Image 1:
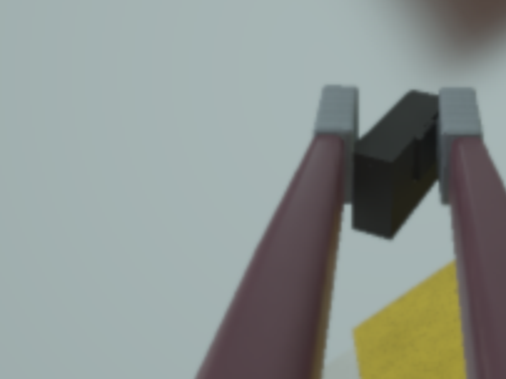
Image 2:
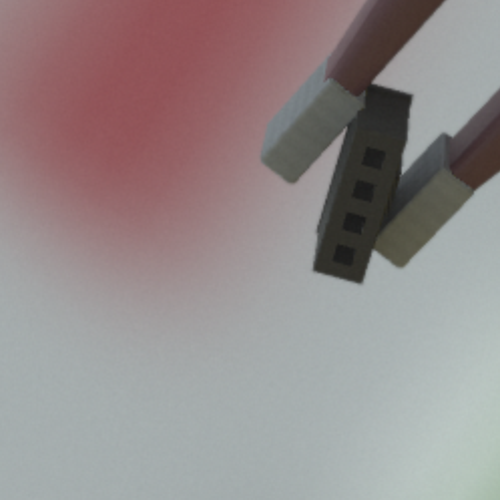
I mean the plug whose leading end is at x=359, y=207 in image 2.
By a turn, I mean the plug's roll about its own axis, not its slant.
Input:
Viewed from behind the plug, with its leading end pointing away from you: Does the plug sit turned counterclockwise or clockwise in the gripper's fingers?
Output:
clockwise
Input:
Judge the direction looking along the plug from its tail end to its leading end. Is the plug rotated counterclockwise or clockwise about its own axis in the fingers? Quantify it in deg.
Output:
24° clockwise
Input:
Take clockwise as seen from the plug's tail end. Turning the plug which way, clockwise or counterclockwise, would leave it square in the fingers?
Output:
counterclockwise
